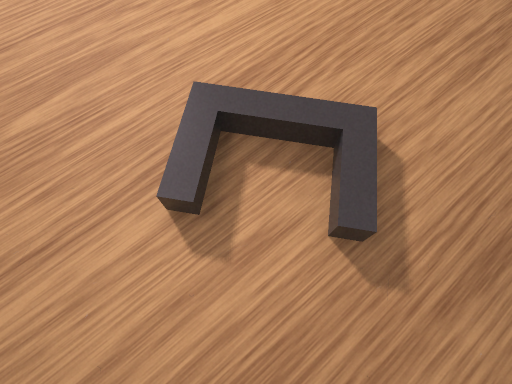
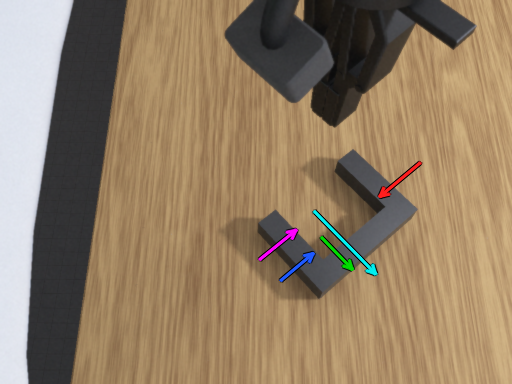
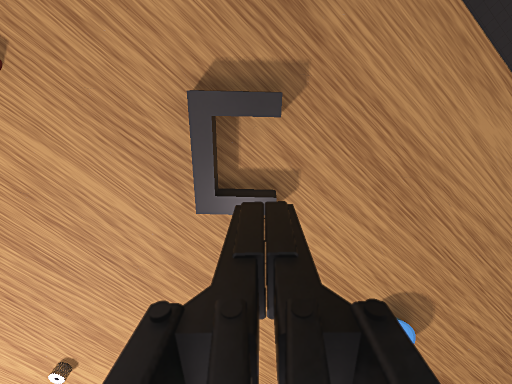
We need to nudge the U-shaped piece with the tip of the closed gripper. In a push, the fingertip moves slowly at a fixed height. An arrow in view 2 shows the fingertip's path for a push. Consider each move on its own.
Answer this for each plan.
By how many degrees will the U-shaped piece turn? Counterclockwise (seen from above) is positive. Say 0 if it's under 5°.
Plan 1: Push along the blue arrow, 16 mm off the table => 0
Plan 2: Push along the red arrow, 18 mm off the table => 0
